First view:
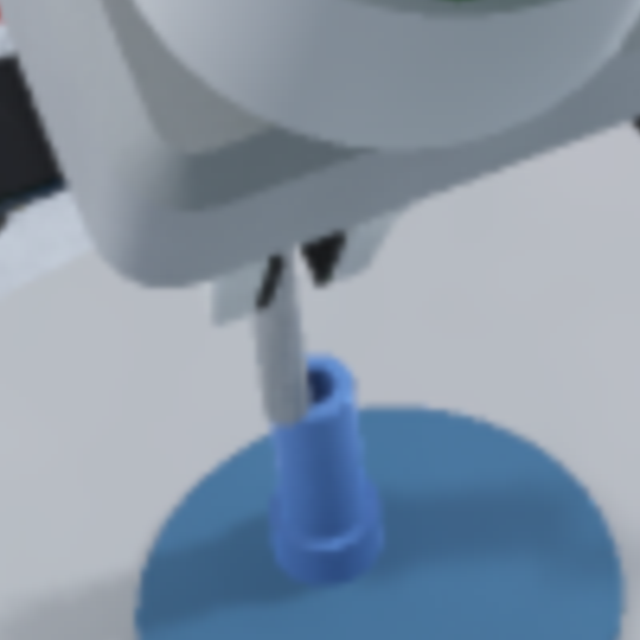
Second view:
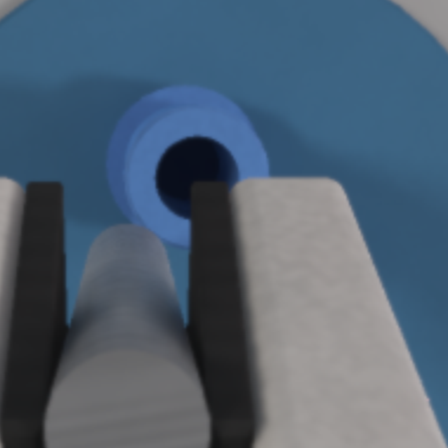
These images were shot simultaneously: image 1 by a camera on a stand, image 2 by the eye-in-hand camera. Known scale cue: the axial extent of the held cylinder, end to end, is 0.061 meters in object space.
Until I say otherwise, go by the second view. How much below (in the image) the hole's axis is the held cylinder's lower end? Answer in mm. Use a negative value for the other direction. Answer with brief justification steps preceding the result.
Tip at (127, 264), hole at (197, 178)
Gap along the axis ≈ 6.1 mm
Pushed straight in, it lands at (127, 256)
Its miss has a component of 77.9 px toward the bottom of the picture
Scale that way ≈ 11.13 px/mm
Offset = 77.9 / 11.13 = 7.0 mm
Answer: 7.0

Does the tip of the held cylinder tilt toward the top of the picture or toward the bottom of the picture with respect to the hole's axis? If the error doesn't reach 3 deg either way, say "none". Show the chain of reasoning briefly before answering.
Tip at (127, 264)
50 mm back along its center line: (127, 378)
If it were straight, that would be at (127, 378)
The difference has a component of 0.0 px toward the bottom of the picture
At about 19.52 px/mm, that's 0.0 / 19.52 = 0.0 mm
Its tail end leans asin(0.0 / 50) = 0° that way
Answer: none

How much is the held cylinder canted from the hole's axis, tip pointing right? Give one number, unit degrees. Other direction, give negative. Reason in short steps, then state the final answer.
Tip at (127, 264)
50 mm back along its center line: (127, 378)
If it were straight, that would be at (127, 378)
The difference has a component of 0.0 px left
At about 19.91 px/mm, that's 0.0 / 19.91 = 0.0 mm
Its tail end leans asin(0.0 / 50) = 0° that way
Answer: 0
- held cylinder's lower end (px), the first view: (286, 406)
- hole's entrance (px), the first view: (310, 385)
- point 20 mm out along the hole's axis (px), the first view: (300, 296)
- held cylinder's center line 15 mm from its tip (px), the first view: (278, 338)
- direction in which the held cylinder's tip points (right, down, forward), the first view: [0.03, 0.79, 0.62]
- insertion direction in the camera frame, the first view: [0.03, 0.79, 0.62]
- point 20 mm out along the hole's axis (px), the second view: (210, 192)
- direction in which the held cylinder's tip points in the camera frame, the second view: [0.00, -0.18, 0.98]
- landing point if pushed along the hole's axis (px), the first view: (290, 433)
